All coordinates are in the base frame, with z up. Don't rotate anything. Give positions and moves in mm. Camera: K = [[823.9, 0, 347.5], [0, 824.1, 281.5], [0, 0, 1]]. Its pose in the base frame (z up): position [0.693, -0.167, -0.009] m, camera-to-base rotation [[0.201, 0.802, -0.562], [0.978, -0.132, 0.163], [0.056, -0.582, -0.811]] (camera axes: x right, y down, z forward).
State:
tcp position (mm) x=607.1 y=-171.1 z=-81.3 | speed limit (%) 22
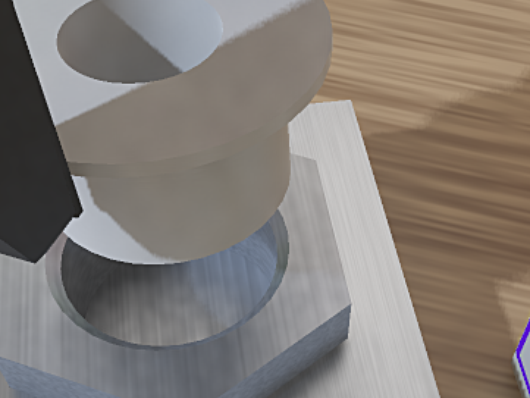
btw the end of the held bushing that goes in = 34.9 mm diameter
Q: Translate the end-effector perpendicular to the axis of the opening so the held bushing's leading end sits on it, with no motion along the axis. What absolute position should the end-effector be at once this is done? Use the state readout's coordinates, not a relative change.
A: x=605.9 y=-173.3 z=-81.3
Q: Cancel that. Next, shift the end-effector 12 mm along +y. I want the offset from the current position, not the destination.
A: x=0.0 y=12.0 z=0.0
